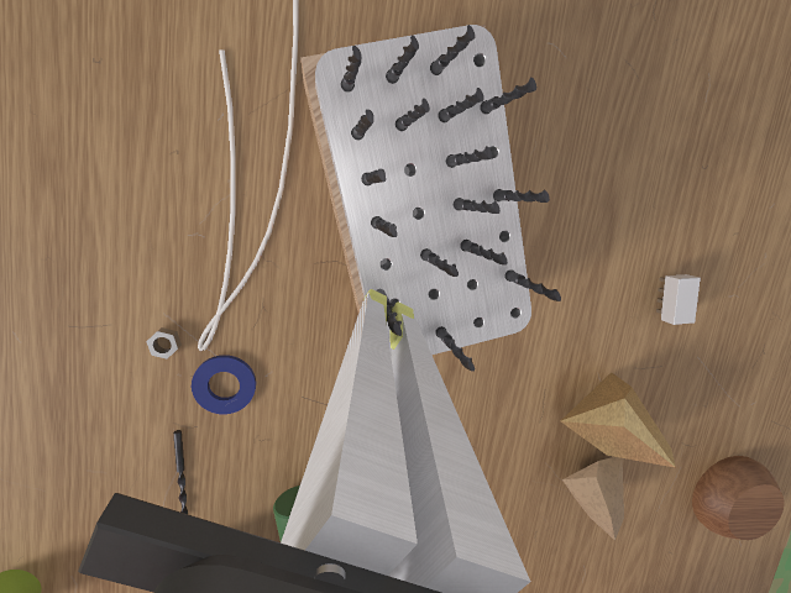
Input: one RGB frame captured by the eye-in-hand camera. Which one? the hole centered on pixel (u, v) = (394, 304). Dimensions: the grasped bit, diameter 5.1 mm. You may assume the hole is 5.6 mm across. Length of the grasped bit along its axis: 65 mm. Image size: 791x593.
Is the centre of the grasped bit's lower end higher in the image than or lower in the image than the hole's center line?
Higher

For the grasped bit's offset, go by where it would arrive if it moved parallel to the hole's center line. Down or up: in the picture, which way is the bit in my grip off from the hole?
up

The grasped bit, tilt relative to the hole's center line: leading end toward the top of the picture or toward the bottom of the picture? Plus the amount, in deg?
Down, 1°

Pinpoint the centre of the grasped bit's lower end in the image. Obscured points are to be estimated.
(380,293)

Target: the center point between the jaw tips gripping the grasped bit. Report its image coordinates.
(388,305)

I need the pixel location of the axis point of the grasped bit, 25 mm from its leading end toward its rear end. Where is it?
(385,304)

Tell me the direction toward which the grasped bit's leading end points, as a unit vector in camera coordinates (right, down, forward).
[-0.13, -0.20, 0.97]

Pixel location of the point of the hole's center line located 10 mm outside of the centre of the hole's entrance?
(397,308)

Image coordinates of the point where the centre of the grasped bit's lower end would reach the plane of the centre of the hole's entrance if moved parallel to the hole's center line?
(378,290)

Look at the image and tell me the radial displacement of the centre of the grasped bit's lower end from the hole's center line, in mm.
11.0 mm
